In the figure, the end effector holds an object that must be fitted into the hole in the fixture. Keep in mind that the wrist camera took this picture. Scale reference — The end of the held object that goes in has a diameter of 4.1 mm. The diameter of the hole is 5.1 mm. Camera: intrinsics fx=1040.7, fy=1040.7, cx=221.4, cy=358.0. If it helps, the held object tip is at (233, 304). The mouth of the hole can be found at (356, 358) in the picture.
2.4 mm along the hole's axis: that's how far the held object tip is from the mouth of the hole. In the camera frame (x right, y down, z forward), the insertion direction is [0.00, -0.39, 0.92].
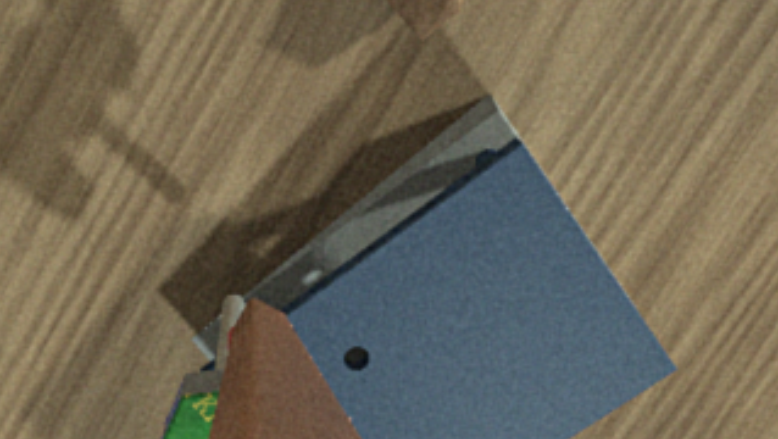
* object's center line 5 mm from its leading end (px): (232, 316)
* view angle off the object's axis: 27°
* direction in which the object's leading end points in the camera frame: [0.06, -0.49, 0.87]
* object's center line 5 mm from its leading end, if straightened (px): (234, 313)
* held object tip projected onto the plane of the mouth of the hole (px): (233, 299)
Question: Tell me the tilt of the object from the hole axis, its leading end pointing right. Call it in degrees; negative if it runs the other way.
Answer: 4
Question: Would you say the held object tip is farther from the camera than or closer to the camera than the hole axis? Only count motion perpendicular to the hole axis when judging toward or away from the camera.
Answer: closer
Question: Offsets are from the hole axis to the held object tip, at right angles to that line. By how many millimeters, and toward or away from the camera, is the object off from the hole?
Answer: 16.4 mm toward the camera.
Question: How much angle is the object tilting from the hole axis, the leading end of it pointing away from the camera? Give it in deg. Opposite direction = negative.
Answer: -6
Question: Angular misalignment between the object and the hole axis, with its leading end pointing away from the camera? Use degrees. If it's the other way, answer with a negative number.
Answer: -6
